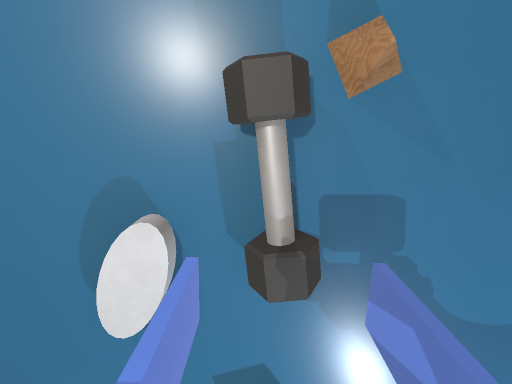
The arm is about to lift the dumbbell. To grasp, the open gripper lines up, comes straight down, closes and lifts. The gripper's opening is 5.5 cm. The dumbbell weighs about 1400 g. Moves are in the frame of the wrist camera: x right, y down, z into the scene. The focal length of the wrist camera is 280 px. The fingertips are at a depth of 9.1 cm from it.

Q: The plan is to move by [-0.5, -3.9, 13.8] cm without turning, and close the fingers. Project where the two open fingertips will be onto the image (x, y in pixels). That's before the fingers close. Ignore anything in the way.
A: [227, 183] and [294, 185]

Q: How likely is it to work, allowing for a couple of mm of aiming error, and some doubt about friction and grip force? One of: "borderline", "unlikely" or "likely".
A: borderline

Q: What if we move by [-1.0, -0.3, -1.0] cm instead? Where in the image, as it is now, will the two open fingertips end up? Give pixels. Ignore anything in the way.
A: [157, 291] and [347, 297]

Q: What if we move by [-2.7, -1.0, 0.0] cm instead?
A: [115, 258] and [284, 264]

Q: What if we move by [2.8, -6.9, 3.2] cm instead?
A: [278, 107] and [403, 111]

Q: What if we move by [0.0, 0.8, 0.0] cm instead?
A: [199, 314] and [368, 319]

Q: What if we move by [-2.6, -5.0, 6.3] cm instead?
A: [174, 157] and [274, 160]

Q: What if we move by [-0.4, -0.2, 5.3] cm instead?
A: [213, 248] and [320, 252]

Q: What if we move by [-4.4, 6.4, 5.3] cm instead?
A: [133, 376] and [240, 380]
